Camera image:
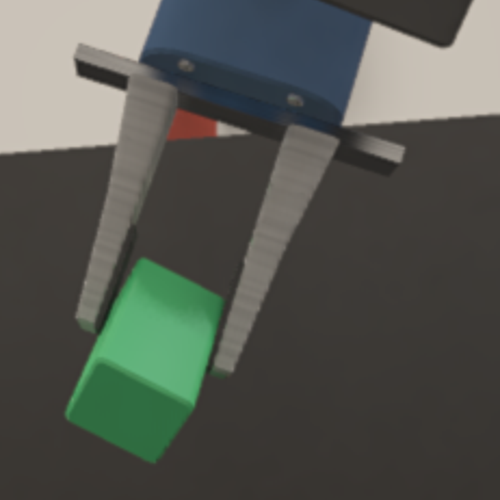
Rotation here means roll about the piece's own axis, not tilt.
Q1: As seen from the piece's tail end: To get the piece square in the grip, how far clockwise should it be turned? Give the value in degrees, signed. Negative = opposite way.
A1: 10
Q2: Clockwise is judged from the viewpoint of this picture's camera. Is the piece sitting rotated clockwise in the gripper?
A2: yes
